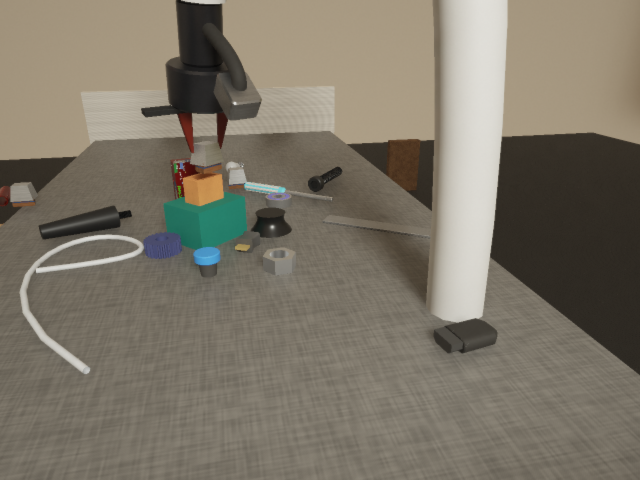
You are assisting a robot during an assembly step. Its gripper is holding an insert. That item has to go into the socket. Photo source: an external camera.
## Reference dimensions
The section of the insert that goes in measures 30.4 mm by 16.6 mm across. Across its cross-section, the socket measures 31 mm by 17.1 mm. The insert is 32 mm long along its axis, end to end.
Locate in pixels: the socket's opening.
(202, 176)
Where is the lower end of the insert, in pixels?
(207, 170)
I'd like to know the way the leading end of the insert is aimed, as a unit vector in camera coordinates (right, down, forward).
[-0.02, 0.93, 0.37]
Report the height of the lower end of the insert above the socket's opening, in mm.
11.8 mm
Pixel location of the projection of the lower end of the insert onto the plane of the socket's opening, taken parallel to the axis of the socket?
(208, 180)
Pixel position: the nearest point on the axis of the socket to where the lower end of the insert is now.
(201, 166)
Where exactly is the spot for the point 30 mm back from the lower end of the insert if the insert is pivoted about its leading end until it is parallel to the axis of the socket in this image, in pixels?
(205, 144)
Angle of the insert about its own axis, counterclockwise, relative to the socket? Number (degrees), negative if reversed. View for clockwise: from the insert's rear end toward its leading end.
+6
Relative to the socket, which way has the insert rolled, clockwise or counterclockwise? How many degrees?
Counterclockwise, 6°
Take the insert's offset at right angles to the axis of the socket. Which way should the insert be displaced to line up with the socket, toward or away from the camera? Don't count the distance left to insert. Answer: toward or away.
away
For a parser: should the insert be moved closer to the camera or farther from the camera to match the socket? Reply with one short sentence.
It should be moved farther from the camera.
